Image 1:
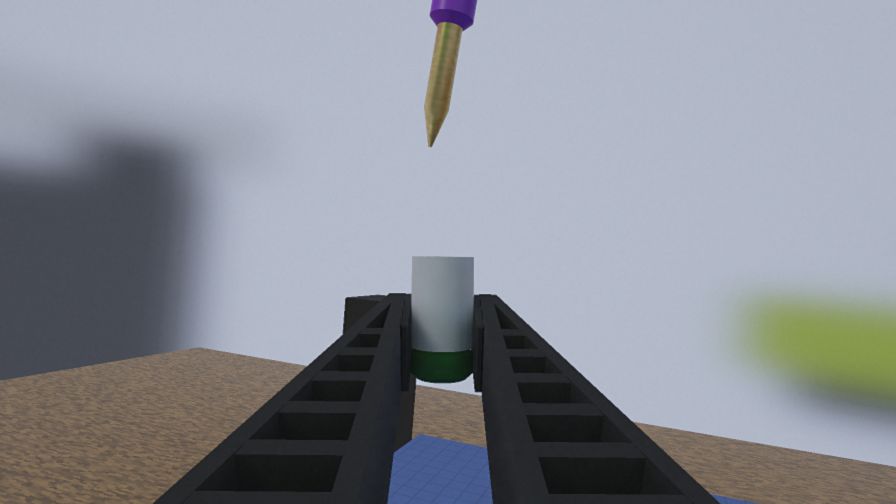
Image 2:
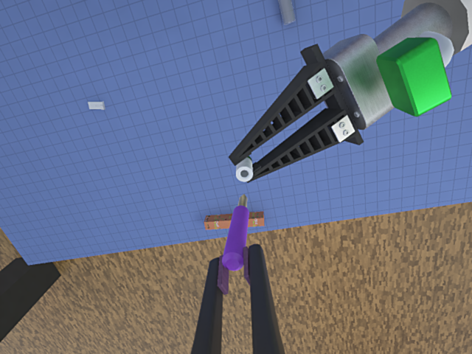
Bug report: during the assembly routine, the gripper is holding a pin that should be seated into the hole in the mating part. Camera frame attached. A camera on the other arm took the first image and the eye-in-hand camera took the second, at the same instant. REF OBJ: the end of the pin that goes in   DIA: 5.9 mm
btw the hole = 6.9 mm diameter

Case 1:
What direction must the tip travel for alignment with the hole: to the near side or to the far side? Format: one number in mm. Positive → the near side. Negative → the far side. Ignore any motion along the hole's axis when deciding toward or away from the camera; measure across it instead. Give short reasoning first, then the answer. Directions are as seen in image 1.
Image 1: tip at (430, 146), hole at (443, 256)
Image 2: tip at (244, 194), hole at (244, 174)
Let g be the gap along the axis, d the offset away from image 1's camera, and s the offset to the right in image 1
s ≈ -3.3 mm
In image 1 it looks 25.4 mm out along the axis: 1.0 g + 0.02 d = 25.4
In image 2 it looks -0.2 mm across the axis (right is positive): -0.83 d - 0.56 s = -0.2
Solving: g = 25.4 mm, d = 2.5 mm
Answer: 2.5
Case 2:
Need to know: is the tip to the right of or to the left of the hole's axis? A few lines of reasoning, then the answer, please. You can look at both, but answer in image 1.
Tip at (430, 146), hole at (443, 256)
Gap along the axis ≈ 25.4 mm
Pushed straight in, it lands at (428, 256)
Its miss has a component of 14.4 px left
Scale that way ≈ 4.34 px/mm
Offset = 14.4 / 4.34 = 3.3 mm
Answer: left
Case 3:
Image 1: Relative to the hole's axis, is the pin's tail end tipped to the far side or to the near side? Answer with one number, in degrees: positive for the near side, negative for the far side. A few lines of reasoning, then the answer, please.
If it were straight, the pin would be seen about 101° from end-on
It's seen about 99° from end-on
Its tail end leans 101 - 99 = 2° to the near side, so its tip points to the far side
Answer: 2
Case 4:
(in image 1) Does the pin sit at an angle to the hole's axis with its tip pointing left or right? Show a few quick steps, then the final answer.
Tip at (430, 146)
30 mm back along its center line: (451, 18)
If it were straight, that would be at (431, 17)
The difference has a component of 20.2 px right
At about 4.32 px/mm, that's 20.2 / 4.32 = 4.7 mm
Its tail end leans asin(4.7 / 30) = 9° that way, so its tip points left
Answer: left
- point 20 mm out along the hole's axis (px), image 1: (444, 168)
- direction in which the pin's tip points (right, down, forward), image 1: [-0.17, 0.99, 0.03]
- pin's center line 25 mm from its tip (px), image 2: (241, 209)
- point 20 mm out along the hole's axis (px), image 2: (244, 186)
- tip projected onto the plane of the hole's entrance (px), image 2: (244, 178)
